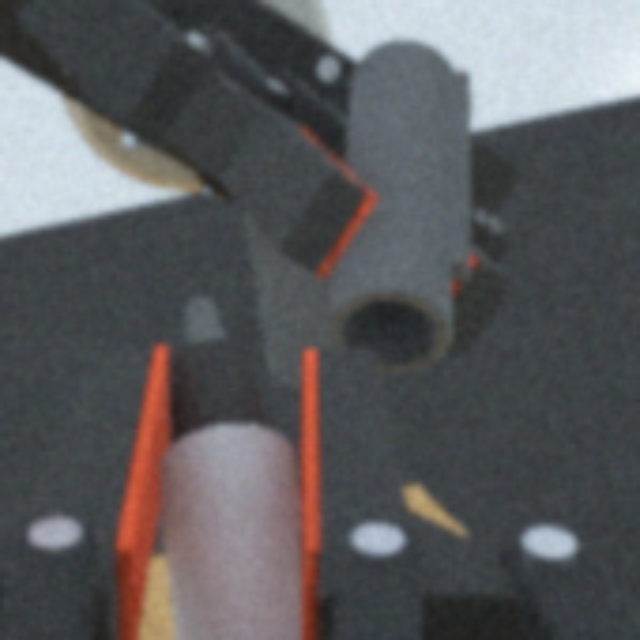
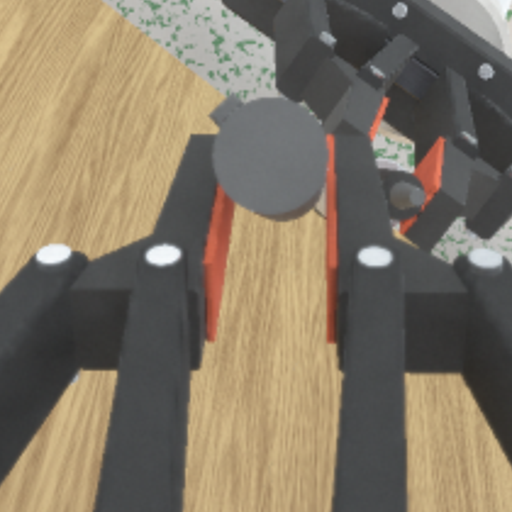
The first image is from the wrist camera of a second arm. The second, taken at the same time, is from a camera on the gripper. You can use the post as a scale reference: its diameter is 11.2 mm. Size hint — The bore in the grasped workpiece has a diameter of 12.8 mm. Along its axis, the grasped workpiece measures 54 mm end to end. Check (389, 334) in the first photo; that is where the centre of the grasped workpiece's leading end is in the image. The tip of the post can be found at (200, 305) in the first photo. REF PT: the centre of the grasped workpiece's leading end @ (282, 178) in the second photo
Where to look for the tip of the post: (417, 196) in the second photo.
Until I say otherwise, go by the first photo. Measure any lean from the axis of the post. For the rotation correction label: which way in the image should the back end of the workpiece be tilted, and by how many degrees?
Left, 14°
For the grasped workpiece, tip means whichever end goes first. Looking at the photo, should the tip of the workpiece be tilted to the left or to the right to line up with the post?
To the right.
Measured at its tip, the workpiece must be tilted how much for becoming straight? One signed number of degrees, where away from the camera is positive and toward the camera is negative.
+8°
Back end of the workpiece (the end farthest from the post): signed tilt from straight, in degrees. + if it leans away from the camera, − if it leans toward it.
8°
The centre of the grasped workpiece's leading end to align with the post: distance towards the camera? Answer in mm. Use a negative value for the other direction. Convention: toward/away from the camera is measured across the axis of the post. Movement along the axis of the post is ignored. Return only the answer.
17.1
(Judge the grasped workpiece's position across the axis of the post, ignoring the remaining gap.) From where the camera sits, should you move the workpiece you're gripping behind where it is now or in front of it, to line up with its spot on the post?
In front
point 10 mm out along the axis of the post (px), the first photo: (190, 243)
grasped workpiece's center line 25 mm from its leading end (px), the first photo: (397, 204)
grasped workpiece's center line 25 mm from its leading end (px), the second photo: (277, 169)
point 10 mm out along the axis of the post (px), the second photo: (436, 198)
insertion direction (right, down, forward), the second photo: [-0.25, 0.15, 0.96]
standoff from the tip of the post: 2.2 mm
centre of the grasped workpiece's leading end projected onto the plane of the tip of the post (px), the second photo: (279, 178)
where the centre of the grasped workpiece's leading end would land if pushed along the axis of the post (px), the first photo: (393, 347)
